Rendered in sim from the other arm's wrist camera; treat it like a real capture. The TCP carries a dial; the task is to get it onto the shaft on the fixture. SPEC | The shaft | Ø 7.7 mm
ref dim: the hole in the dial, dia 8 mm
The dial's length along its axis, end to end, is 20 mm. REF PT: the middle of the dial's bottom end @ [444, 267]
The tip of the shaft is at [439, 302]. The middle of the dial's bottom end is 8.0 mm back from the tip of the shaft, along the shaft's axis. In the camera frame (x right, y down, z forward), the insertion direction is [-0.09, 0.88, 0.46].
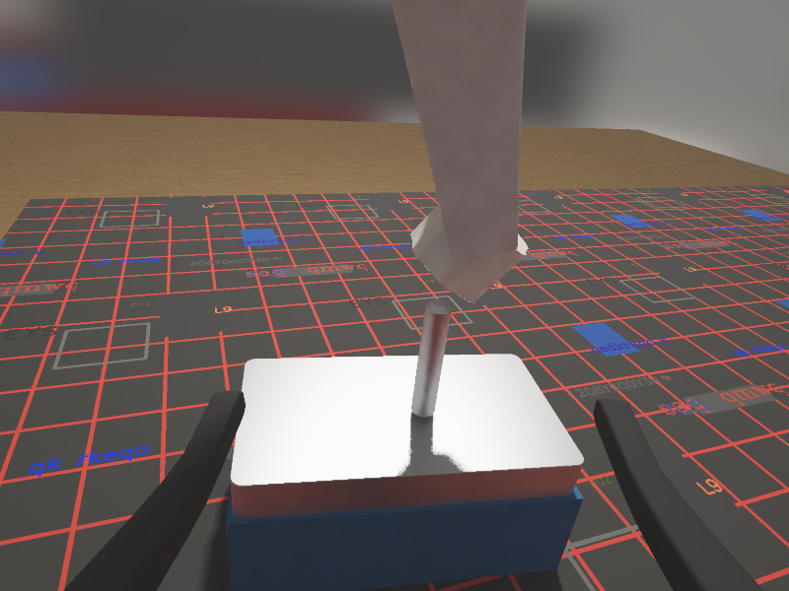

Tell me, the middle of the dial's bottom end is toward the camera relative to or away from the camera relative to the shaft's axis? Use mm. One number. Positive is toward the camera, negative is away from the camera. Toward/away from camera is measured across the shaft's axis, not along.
-8
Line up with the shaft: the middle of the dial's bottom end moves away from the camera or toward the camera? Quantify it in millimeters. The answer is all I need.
toward, 8 mm
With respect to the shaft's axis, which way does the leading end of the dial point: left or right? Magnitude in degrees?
left, 34°
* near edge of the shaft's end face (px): [438, 306]
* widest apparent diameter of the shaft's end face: 15 px
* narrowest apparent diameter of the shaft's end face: 7 px
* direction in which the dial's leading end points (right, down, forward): [-0.64, 0.65, 0.41]
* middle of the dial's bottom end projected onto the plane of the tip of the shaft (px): [440, 290]
